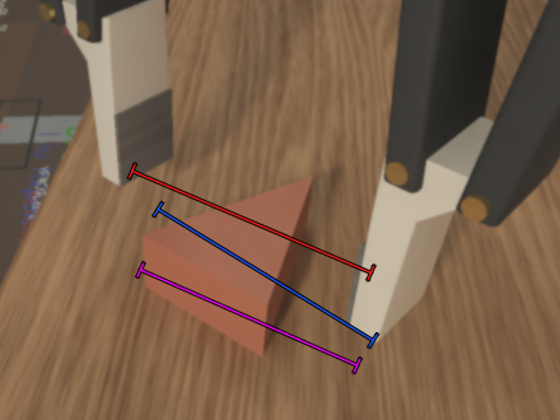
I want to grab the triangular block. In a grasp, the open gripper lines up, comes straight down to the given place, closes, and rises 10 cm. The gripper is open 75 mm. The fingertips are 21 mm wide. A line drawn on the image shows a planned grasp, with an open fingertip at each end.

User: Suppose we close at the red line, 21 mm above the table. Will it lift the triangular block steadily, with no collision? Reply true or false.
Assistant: false
